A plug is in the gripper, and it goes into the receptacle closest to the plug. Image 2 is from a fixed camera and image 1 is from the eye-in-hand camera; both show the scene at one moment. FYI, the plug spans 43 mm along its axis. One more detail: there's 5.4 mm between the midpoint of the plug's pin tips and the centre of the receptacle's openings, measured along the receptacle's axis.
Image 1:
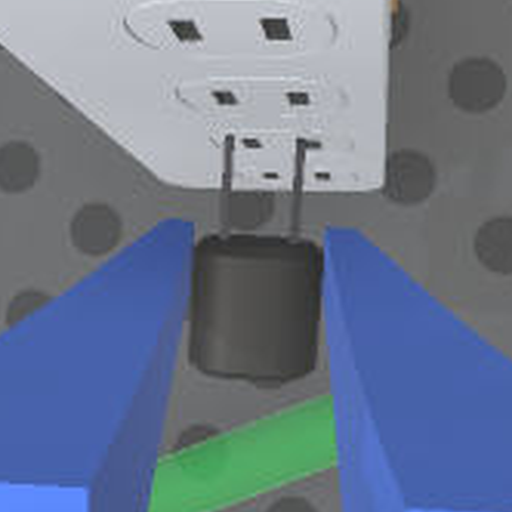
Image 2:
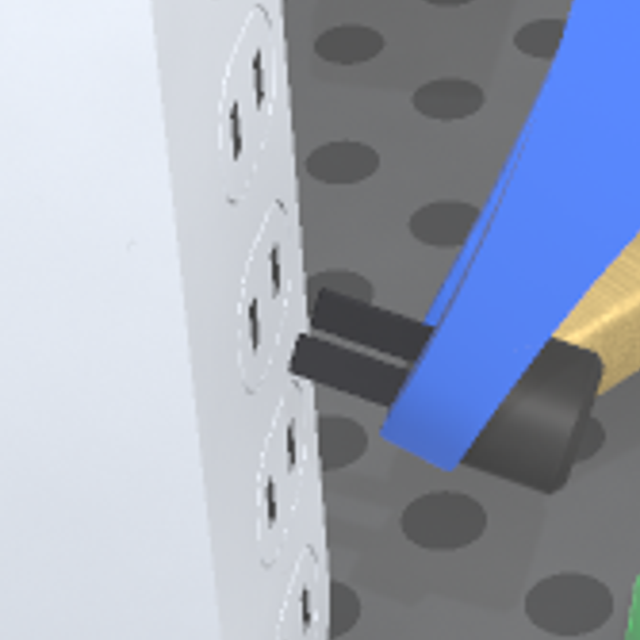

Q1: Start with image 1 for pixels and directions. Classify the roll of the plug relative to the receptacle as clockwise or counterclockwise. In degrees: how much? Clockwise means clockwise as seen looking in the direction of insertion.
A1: Clockwise, 8°

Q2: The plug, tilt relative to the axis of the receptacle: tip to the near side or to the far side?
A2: Near side

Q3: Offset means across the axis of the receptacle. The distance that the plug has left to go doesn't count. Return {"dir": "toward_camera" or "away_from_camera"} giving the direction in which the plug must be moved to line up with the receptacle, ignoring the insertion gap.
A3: {"dir": "toward_camera"}

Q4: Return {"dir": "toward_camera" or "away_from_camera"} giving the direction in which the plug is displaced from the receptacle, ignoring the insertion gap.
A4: {"dir": "away_from_camera"}

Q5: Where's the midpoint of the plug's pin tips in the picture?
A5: x=265, y=136

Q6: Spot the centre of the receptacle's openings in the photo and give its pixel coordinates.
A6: x=261, y=98

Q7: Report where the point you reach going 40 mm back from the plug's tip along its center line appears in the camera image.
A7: x=252, y=353

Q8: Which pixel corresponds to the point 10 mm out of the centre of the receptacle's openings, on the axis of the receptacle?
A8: x=258, y=155

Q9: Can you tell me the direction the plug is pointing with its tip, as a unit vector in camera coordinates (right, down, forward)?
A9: [0.05, -0.98, -0.18]

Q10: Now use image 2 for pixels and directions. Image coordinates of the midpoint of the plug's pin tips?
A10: x=304, y=329

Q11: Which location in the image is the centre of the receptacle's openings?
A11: x=265, y=297

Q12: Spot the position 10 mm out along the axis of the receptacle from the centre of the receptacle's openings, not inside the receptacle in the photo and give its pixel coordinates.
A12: x=332, y=303

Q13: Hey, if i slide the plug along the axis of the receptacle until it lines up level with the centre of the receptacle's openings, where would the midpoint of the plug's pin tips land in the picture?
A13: x=268, y=325

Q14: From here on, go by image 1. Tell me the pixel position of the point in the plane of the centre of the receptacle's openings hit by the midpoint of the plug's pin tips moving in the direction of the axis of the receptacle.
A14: x=266, y=107
